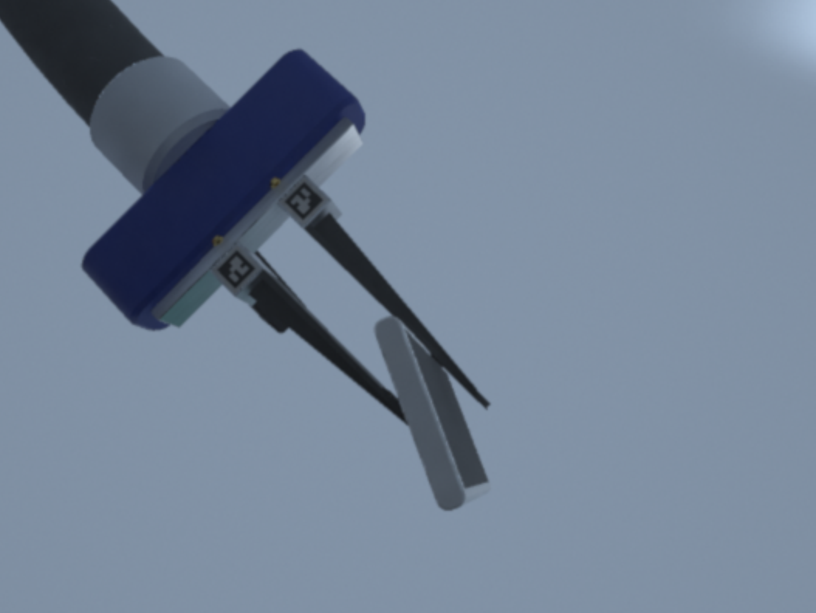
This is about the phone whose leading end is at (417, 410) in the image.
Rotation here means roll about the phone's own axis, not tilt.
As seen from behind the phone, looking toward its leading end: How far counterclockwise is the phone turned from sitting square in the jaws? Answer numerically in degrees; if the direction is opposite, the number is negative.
24.5
